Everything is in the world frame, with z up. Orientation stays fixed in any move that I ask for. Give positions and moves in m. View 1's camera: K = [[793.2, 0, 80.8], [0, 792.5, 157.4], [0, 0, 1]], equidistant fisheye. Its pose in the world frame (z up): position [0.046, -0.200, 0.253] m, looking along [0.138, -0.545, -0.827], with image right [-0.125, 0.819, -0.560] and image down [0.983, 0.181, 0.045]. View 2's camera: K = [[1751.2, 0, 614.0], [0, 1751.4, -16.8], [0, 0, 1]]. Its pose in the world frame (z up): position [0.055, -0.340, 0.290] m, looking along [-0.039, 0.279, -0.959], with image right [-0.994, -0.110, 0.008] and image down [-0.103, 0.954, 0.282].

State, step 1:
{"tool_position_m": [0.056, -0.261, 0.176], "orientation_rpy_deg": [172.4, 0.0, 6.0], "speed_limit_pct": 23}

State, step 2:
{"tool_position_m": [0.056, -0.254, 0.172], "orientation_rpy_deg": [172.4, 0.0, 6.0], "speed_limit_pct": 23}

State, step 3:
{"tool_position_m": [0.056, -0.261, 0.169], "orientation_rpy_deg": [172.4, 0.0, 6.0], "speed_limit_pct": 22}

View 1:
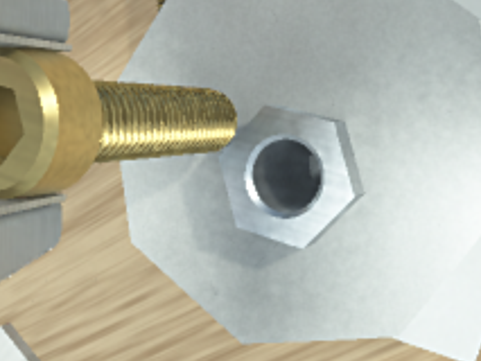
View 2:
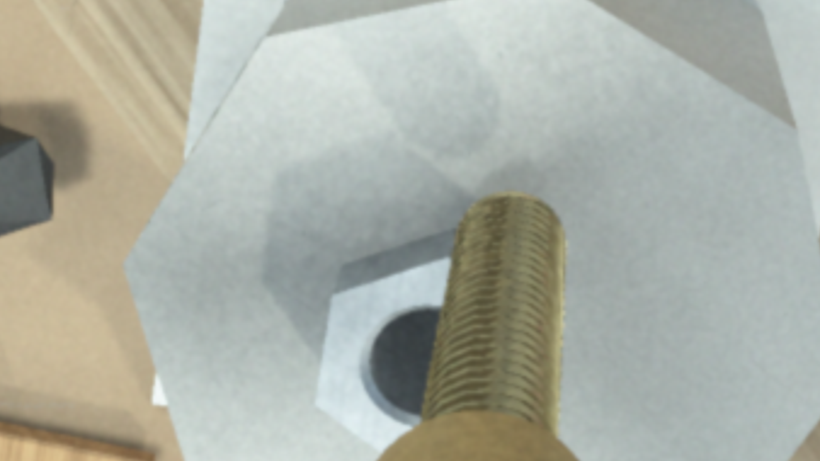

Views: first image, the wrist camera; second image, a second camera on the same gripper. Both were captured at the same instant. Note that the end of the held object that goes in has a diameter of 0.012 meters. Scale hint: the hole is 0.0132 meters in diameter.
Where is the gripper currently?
[0.056, -0.261, 0.169]
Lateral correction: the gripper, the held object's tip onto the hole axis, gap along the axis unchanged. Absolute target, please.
[0.063, -0.245, 0.169]
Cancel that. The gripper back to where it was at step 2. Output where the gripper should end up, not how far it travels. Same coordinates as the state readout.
[0.056, -0.254, 0.172]
